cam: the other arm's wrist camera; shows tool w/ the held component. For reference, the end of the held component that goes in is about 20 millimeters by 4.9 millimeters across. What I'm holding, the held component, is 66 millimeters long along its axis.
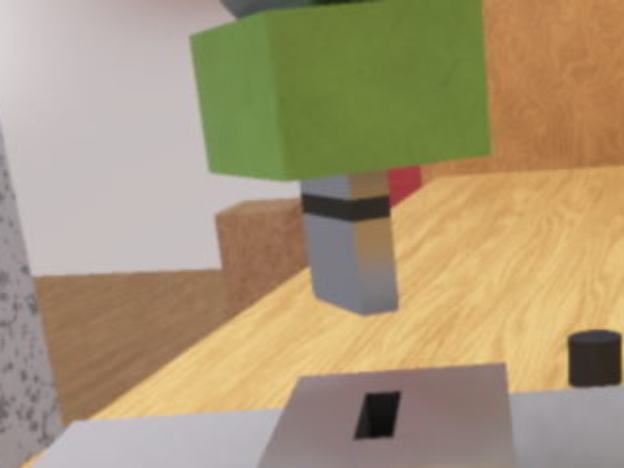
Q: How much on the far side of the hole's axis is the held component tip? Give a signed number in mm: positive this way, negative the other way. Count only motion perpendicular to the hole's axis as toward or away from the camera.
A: 4.4

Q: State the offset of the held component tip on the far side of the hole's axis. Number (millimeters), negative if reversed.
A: 4.4

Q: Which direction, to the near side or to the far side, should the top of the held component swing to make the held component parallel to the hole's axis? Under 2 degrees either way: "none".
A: near side

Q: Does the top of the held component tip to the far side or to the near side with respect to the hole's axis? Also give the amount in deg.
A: far side, 3 degrees

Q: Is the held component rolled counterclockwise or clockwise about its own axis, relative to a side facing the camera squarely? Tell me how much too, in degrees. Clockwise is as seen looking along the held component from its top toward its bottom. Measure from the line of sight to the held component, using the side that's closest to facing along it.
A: counterclockwise, 19 degrees

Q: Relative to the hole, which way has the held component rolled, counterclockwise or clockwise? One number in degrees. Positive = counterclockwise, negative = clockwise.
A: 25
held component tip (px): x=354, y=304
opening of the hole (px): x=378, y=414
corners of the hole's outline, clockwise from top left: x=365, y=393, x=401, y=390, x=393, y=437, x=352, y=440
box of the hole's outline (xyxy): [352, 390, 401, 440]
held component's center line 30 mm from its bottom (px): x=327, y=54
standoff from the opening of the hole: 13.7 mm
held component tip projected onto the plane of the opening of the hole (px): x=364, y=405
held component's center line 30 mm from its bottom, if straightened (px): x=330, y=54
